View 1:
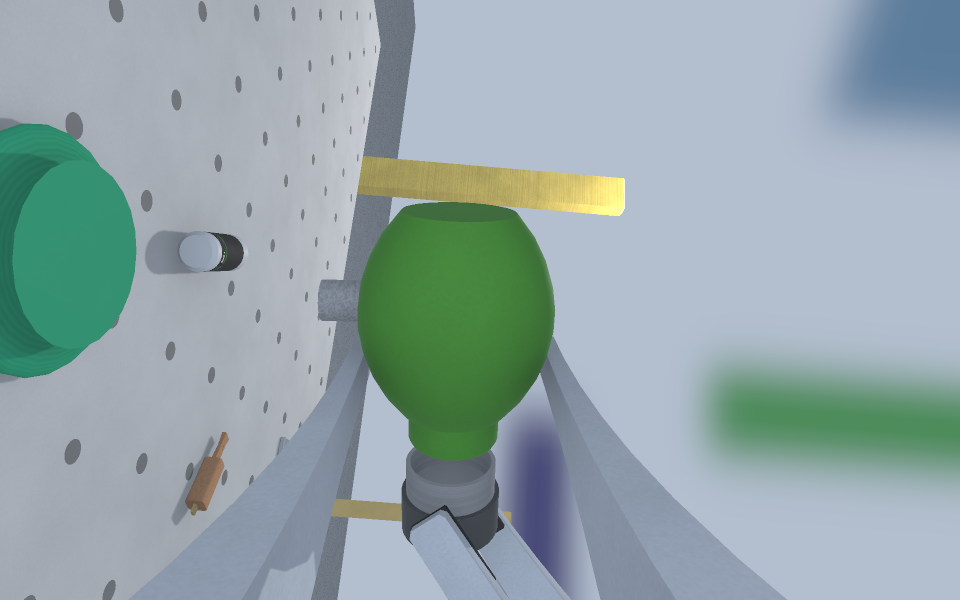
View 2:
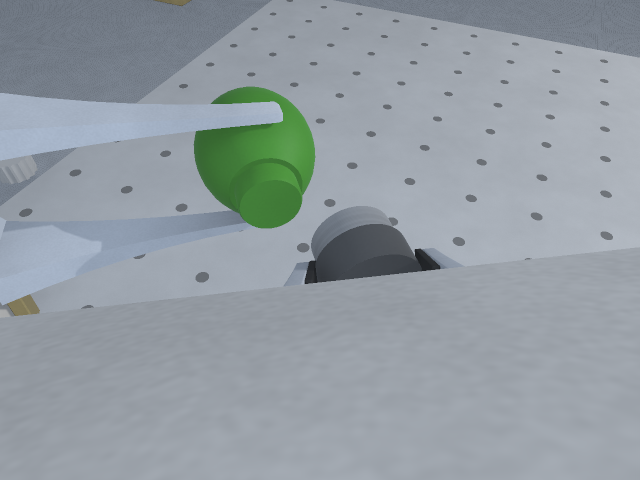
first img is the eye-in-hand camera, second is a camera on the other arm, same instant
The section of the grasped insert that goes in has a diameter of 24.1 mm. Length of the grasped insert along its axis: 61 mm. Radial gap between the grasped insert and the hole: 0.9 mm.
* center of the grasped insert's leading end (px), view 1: x=453, y=436
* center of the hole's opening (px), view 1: x=451, y=459
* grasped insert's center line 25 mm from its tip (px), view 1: x=455, y=351
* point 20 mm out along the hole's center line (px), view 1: x=452, y=403
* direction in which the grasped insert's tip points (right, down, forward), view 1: [-0.04, 0.95, 0.31]
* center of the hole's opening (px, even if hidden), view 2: x=351, y=238
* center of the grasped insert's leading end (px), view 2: x=271, y=205
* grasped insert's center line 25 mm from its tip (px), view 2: x=259, y=165
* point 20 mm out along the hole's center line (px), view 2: x=334, y=202
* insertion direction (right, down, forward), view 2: [0.28, 0.68, -0.68]
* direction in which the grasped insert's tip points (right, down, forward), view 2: [0.27, 0.69, -0.68]
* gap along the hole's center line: 0.0226 m
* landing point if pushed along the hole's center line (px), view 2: x=284, y=248
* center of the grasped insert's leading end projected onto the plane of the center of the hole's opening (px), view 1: x=451, y=507
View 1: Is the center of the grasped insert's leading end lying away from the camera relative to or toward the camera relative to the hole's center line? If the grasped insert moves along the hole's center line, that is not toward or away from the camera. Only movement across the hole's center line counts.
toward
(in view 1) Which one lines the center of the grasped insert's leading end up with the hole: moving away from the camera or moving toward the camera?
away
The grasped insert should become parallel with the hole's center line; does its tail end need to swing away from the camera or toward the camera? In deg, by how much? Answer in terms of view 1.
0°
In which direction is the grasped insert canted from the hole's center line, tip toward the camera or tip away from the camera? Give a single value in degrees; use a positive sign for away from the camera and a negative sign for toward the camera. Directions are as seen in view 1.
0
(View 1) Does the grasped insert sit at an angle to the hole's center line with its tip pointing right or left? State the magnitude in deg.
1° left
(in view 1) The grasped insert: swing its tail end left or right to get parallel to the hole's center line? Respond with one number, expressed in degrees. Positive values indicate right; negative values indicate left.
-1
